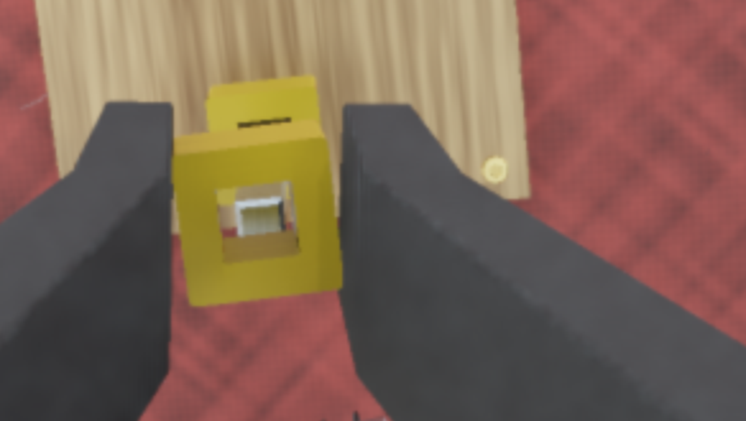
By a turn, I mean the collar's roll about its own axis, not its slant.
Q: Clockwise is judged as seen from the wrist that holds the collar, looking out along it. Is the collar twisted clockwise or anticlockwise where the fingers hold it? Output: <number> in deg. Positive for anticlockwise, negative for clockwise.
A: 8
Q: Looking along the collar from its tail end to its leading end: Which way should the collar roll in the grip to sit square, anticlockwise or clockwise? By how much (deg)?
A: 8 deg clockwise
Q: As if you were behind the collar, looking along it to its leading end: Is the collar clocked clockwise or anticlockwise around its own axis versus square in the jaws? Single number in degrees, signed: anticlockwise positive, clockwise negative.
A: 8
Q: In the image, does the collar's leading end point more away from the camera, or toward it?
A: away
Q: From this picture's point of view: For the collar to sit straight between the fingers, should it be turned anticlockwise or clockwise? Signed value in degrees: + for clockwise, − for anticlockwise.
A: 8
